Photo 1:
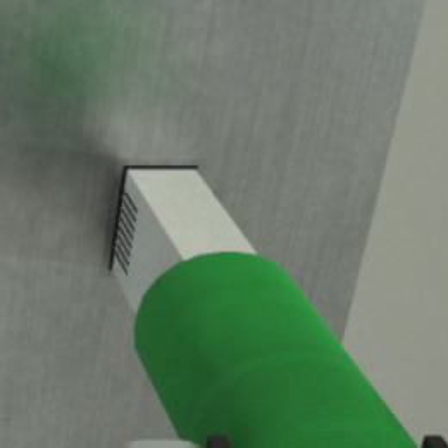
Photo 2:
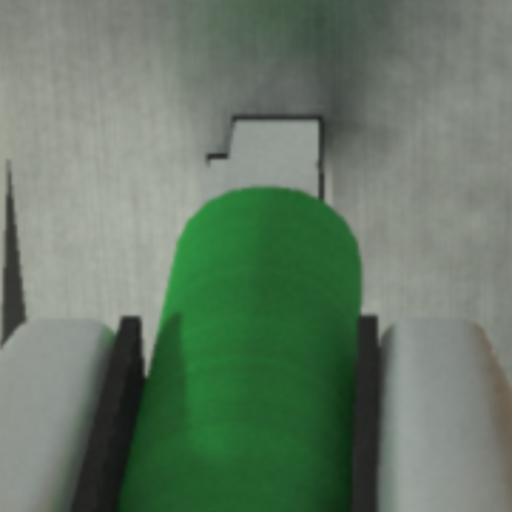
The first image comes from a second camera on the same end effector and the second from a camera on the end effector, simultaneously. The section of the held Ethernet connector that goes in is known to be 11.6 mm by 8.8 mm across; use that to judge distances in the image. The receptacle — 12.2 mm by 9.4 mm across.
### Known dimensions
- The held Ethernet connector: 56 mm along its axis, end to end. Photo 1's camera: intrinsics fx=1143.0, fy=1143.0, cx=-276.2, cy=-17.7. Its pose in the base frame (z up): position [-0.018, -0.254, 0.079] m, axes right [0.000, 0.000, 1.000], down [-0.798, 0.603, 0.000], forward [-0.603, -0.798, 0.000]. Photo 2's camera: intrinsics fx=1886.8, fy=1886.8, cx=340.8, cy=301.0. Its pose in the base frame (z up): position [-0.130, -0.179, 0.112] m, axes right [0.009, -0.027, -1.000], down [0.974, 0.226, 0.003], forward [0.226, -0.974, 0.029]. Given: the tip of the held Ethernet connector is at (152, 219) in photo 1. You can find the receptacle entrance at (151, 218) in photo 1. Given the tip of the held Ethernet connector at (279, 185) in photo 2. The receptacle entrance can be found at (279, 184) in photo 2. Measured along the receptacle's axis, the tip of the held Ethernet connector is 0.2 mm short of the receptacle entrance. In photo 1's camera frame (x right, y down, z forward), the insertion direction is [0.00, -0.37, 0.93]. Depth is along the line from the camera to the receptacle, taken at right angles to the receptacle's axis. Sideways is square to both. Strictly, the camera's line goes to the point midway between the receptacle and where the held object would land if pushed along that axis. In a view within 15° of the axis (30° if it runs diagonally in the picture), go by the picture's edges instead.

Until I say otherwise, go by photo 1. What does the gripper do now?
It's lined up and straight, so slide it straight in.

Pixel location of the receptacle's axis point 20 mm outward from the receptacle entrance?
(236, 355)

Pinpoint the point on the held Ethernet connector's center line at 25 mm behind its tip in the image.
(263, 399)

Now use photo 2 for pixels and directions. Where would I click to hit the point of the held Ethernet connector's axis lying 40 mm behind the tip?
(246, 455)

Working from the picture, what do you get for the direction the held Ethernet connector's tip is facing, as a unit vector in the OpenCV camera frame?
[0.02, -0.48, 0.88]

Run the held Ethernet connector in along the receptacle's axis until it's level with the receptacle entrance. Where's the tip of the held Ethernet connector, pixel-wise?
(279, 184)

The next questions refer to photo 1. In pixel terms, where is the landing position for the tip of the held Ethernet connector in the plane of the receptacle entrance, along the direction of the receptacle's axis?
(151, 218)
